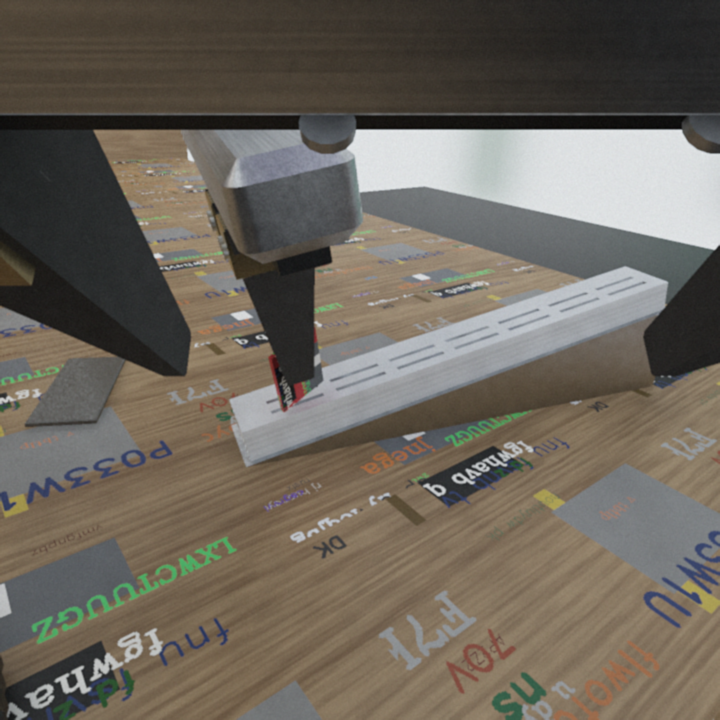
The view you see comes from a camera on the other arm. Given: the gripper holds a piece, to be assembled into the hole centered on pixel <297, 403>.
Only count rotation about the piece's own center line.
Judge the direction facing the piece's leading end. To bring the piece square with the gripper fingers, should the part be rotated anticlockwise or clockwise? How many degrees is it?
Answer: anticlockwise, 27 degrees
